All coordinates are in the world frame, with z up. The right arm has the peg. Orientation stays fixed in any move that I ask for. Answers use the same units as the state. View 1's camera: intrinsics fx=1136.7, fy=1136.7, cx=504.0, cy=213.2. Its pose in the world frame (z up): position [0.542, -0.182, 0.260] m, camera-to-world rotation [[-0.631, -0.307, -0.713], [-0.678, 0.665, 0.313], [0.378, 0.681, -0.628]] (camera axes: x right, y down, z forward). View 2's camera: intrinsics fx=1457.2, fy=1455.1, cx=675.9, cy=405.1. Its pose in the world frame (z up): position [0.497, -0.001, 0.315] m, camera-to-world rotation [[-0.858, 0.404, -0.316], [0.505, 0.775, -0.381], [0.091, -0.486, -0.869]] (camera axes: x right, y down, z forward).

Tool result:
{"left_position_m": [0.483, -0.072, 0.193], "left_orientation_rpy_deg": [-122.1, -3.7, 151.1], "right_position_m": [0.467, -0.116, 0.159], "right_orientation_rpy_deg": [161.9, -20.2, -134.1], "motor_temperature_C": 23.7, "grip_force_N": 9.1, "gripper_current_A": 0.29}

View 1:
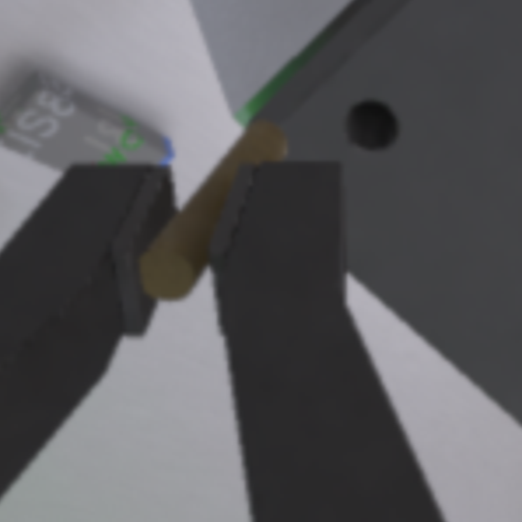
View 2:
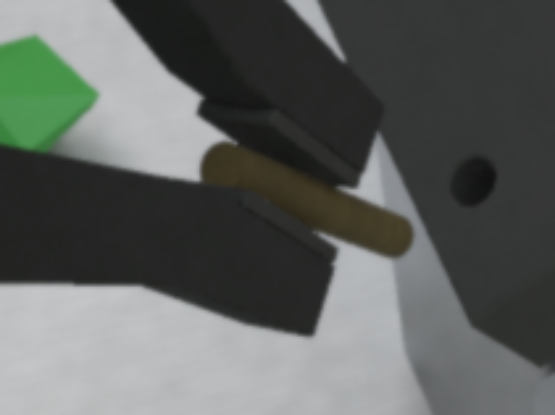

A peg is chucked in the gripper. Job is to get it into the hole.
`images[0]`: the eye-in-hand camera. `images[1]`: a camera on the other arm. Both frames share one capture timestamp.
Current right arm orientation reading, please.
[161.9, -20.2, -134.1]
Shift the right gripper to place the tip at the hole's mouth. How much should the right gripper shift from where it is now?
[-0.015, -0.007, -0.005]
